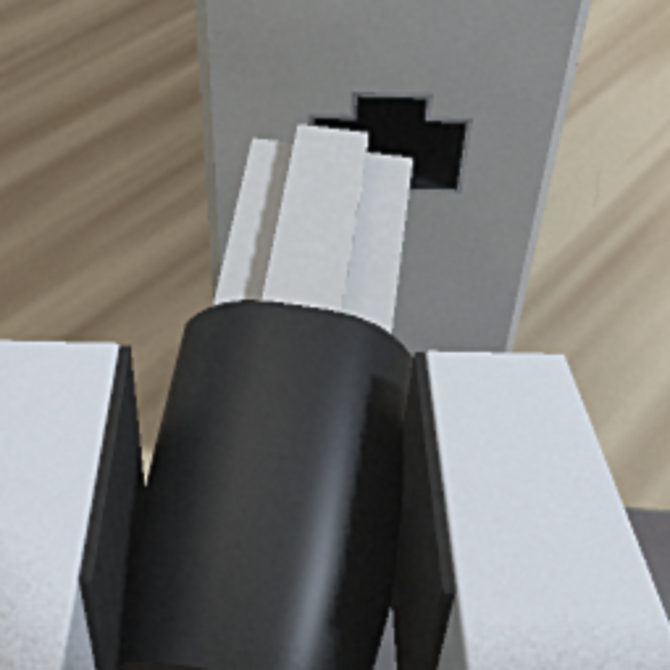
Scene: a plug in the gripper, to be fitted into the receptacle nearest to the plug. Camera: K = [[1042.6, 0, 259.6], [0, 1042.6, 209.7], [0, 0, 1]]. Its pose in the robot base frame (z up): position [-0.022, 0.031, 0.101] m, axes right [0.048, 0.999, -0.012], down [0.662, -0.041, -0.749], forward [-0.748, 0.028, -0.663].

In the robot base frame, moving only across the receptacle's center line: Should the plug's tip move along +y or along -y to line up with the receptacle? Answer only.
+y
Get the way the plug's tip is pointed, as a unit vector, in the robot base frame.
[-0.95, 0.23, 0.23]
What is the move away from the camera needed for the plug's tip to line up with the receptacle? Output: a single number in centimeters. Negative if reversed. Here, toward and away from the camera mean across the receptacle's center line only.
0.4
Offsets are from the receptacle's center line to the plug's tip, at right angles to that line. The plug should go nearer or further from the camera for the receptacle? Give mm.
Further, 4 mm.
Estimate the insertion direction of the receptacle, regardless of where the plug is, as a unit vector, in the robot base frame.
[-0.99, 0.11, 0.00]
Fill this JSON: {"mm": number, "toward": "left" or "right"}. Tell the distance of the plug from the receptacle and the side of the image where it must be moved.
{"mm": 4, "toward": "right"}
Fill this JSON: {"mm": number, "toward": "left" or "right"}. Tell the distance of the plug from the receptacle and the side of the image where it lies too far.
{"mm": 4, "toward": "left"}
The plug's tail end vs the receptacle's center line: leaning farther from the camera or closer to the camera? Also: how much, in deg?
Farther, 13°
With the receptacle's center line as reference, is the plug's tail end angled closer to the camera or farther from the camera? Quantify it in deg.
Farther, 13°
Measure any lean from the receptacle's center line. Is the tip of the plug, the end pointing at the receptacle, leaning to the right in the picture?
Yes
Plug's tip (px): [330, 173]
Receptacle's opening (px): [387, 154]
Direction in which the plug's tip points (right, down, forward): [0.18, -0.81, 0.56]
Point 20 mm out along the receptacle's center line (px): [396, 340]
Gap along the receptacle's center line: 0.7 cm
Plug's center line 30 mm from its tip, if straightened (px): [325, 533]
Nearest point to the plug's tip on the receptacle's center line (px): [390, 209]
